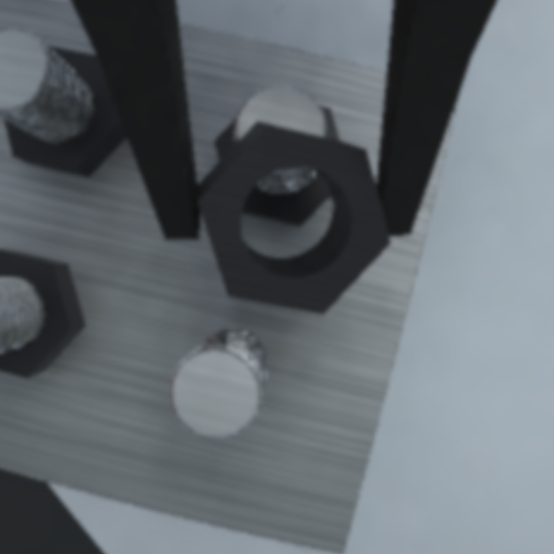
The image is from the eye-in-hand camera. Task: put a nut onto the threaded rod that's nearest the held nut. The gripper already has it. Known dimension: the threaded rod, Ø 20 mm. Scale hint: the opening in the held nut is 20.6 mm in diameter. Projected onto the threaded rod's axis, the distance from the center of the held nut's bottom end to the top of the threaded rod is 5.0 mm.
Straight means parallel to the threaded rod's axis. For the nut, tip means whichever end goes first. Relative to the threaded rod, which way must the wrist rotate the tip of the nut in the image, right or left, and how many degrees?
Right, 9 degrees
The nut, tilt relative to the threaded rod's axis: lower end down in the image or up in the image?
Up
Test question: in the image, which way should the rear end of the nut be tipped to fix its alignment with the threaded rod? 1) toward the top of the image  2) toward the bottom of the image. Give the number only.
1
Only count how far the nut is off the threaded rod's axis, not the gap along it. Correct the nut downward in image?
No
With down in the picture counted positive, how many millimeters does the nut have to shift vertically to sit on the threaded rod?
-17 mm
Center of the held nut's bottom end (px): (282, 208)
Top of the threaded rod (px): (280, 128)
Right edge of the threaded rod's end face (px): (323, 128)
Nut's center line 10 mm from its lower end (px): (290, 216)
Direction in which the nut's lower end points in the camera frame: [-0.20, -0.28, 0.94]
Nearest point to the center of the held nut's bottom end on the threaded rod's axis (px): (280, 124)
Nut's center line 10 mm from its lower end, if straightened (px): (282, 204)
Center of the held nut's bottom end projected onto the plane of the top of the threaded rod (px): (282, 210)
